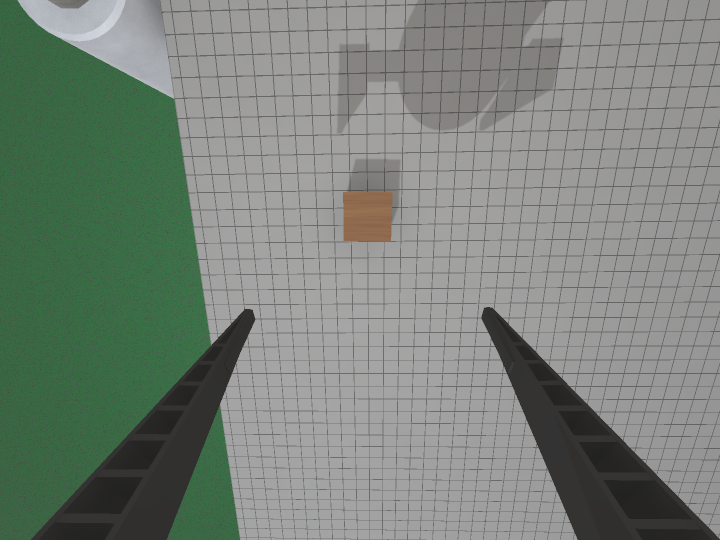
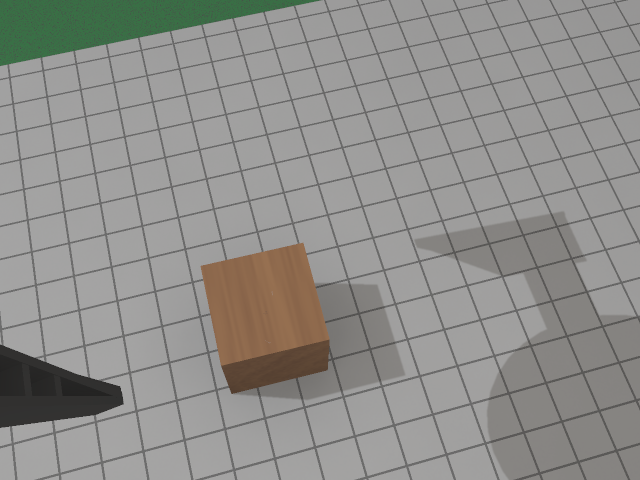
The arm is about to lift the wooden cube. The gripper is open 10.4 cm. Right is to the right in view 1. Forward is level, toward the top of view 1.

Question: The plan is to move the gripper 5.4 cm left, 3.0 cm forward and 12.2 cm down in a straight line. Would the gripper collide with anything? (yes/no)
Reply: yes
